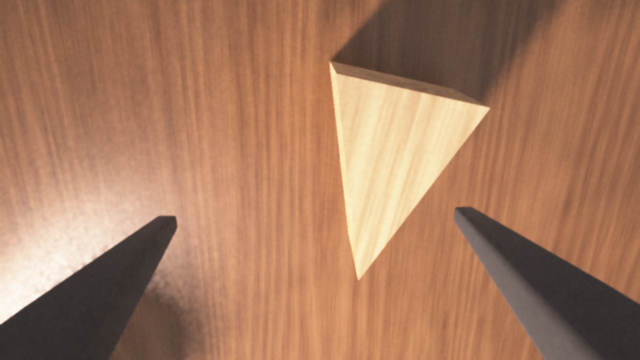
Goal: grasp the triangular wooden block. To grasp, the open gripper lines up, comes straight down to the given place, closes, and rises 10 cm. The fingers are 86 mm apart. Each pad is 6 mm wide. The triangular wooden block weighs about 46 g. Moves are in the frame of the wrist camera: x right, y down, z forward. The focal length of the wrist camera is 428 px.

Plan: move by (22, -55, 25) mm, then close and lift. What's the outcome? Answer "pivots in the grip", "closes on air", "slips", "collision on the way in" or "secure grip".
slips

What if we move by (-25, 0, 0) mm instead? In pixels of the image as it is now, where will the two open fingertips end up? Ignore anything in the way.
(94, 222) and (373, 213)

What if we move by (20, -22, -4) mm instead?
(238, 149) and (521, 141)

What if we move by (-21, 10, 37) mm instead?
(156, 239) and (373, 232)

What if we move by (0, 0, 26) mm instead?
(200, 215) and (432, 208)

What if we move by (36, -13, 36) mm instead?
(300, 181) and (516, 175)

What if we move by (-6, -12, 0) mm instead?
(155, 183) and (433, 175)
